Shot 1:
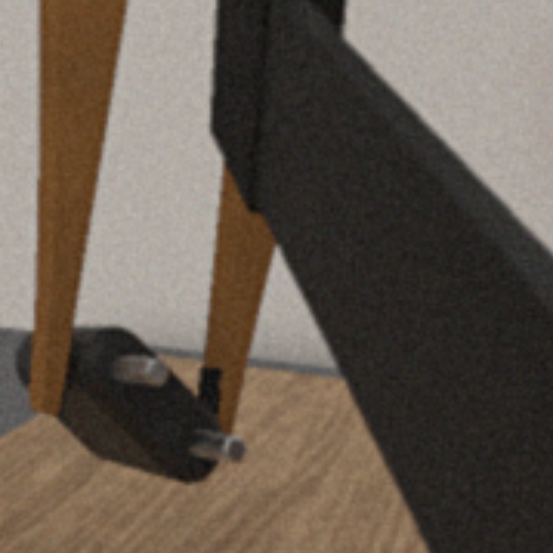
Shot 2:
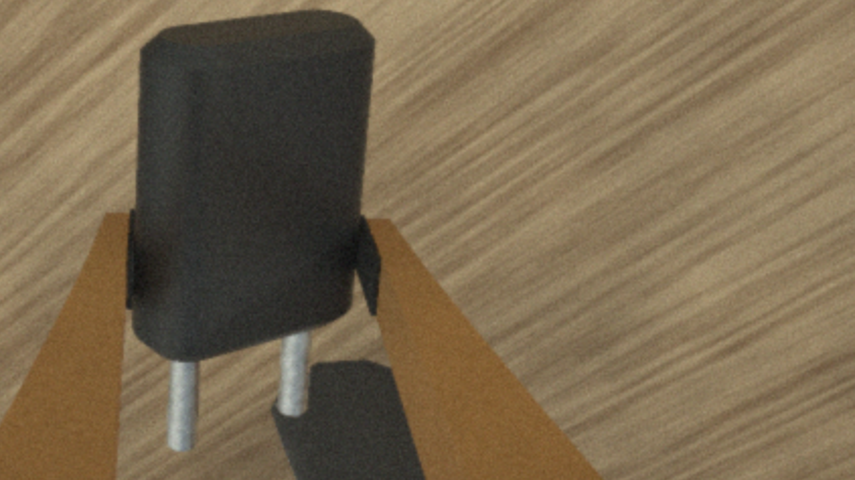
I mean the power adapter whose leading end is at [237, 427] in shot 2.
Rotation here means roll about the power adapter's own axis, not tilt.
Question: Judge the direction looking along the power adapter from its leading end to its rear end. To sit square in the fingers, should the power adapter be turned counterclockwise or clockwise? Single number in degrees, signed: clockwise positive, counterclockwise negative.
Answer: -31

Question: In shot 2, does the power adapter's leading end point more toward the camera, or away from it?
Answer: away

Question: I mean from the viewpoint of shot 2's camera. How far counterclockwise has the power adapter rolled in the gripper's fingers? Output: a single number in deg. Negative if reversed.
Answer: +31

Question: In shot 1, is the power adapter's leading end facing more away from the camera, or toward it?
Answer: toward
